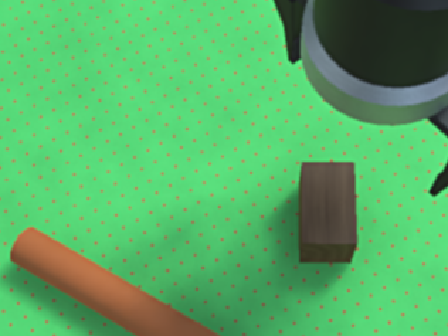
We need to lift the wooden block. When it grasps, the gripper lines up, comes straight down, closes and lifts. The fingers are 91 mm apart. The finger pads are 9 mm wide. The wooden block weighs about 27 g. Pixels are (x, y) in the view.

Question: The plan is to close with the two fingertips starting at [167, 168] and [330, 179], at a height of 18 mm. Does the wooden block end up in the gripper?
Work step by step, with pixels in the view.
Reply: Way in: a finger hits the wooden block at [333, 162].
Answer: No
